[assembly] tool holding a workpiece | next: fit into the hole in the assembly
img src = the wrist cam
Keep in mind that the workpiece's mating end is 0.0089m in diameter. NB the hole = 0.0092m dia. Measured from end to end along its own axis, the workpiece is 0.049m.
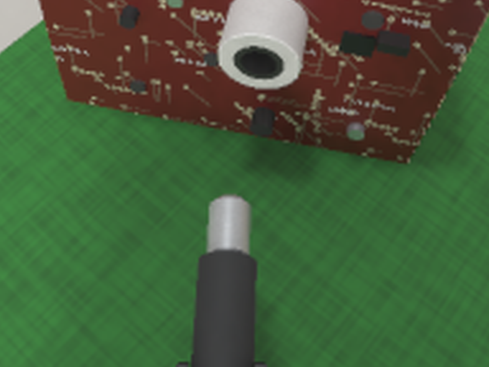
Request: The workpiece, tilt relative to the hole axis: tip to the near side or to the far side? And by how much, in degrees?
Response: 2° to the far side
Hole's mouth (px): [258, 63]
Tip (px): [230, 201]
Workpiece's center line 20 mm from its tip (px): [226, 289]
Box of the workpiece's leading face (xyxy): [216, 194, 244, 207]
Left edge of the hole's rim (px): [240, 59]
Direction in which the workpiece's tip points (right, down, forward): [0.05, -0.83, 0.56]
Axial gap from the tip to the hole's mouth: 38.7 mm
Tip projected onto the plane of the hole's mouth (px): [260, 62]
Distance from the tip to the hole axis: 0.7 mm
